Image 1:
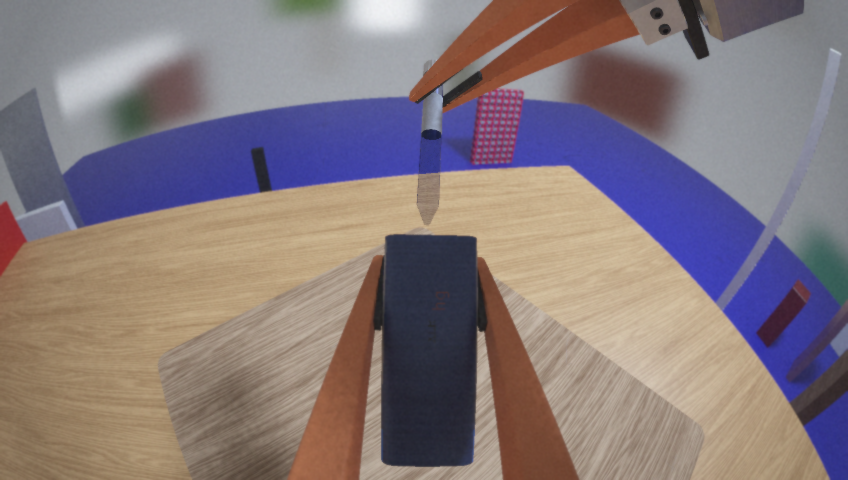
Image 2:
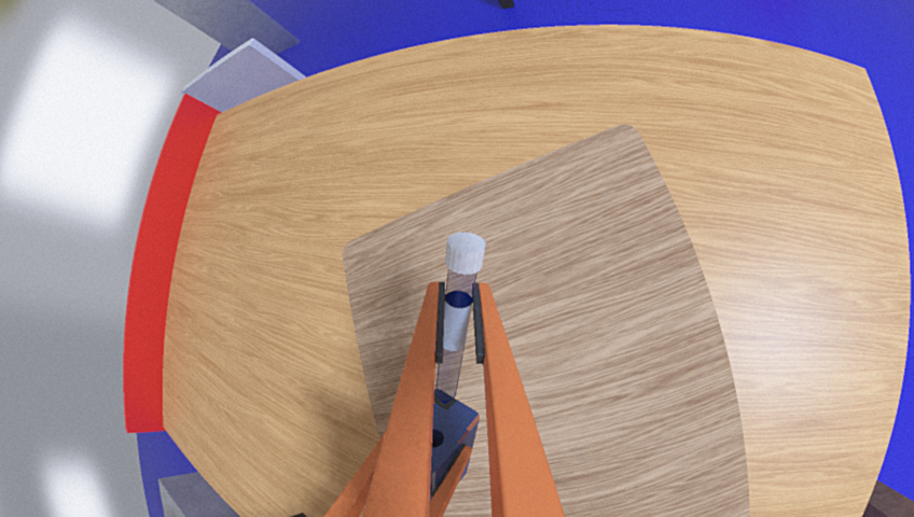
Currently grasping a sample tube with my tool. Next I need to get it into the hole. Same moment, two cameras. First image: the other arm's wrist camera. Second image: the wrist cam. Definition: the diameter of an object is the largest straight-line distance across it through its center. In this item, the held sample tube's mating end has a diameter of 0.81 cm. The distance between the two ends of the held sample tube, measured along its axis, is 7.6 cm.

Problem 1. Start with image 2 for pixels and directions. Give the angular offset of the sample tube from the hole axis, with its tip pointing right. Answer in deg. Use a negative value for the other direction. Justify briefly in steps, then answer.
Tip at [444, 401]
50 mm back along its center line: [456, 313]
If it were straight, that would be at [450, 311]
The difference has a component of 6.1 px right
At about 3.29 px/mm, that's 6.1 / 3.29 = 1.9 mm
Its back end leans asin(1.9 / 50) = 2° that way, so its tip points left
Answer: -2
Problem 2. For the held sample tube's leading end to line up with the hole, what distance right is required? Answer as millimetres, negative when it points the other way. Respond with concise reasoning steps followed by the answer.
Tip at [444, 401], hole at [433, 438]
Gap along the axis ≈ 10.2 mm
Pushed straight in, it lands at [443, 414]
Its miss has a component of 9.2 px right
Scale that way ≈ 2.41 px/mm
Offset = 9.2 / 2.41 = 3.8 mm
Answer: -3.8
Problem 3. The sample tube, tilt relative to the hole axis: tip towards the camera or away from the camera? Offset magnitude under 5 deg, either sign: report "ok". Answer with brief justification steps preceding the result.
If it were straight, the sample tube would be seen about 33° from end-on
It's seen about 32° from end-on
Its back end leans 33 - 32 = 1° towards the camera, so its tip points away from the camera
Answer: ok
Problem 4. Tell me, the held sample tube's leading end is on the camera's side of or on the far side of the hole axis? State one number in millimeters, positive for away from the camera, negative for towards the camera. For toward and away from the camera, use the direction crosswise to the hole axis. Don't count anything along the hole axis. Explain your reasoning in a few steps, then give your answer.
Image 2: tip at [444, 401], hole at [433, 438]
Image 1: tip at [426, 224], hole at [439, 245]
Let g be the gap along the axis, d the offset away from image 2's camera, and s the offset to the right in image 2
s ≈ 3.8 mm
In image 2 it looks 15.2 mm out along the axis: 0.45 g + 0.89 d - 0.03 s = 15.2
In image 1 it looks 7.6 mm out along the axis: 0.98 g - 0.16 d - 0.13 s = 7.6
Solving: g = 10.2 mm, d = 12.0 mm
Answer: 12.0
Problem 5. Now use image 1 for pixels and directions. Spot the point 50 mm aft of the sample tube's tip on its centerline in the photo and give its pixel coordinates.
[432, 109]
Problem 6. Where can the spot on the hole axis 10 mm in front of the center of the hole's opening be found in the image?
[439, 215]
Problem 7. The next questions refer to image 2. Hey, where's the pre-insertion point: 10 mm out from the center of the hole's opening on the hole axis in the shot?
[433, 426]
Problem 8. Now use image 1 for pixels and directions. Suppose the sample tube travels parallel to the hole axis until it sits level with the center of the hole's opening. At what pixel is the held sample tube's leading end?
[426, 252]
